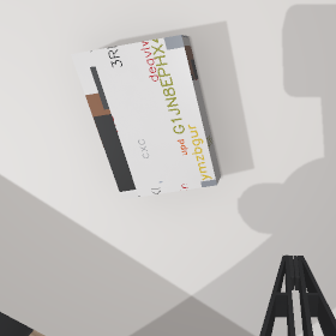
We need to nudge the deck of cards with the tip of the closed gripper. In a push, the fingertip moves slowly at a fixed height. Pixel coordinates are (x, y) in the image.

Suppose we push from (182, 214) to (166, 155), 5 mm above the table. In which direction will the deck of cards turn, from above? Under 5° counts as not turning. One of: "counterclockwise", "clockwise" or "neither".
neither
